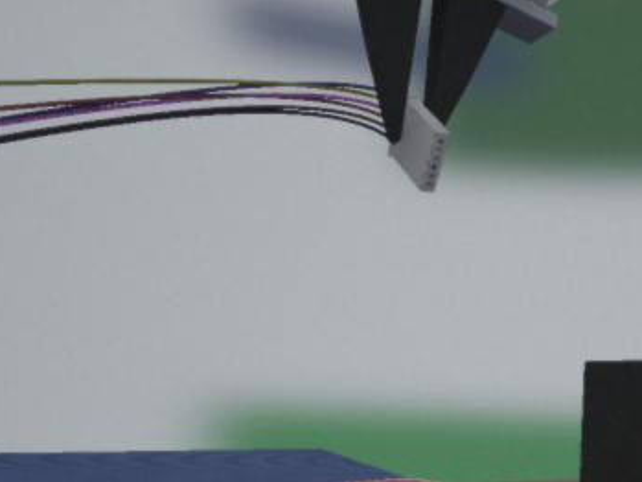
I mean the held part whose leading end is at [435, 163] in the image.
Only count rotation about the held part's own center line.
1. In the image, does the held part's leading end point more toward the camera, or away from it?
toward
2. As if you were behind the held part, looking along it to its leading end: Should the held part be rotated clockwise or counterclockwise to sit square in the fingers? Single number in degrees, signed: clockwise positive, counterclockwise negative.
-7
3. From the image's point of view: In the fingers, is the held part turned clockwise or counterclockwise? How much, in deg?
counterclockwise, 7°
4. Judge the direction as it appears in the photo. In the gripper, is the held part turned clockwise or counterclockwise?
counterclockwise
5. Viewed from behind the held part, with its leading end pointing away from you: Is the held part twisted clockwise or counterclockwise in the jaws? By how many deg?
clockwise, 7°
